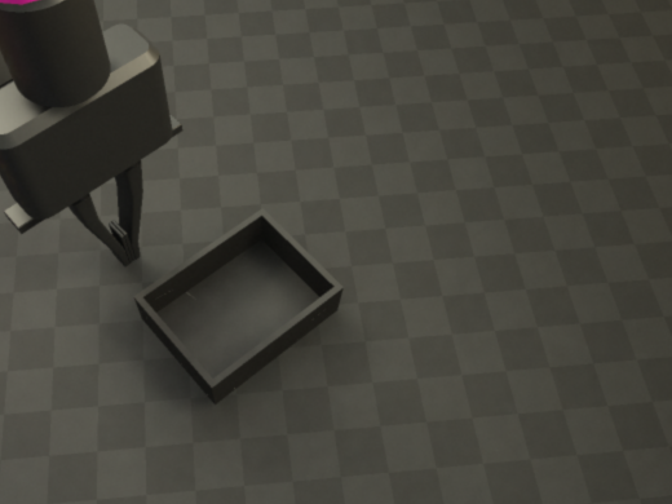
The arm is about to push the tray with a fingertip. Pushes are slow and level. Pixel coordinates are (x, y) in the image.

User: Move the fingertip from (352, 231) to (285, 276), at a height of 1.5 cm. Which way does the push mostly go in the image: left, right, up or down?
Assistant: left

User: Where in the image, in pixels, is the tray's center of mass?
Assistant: (239, 306)

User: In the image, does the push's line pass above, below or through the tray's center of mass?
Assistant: Through it

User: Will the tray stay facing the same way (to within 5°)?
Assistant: Yes.
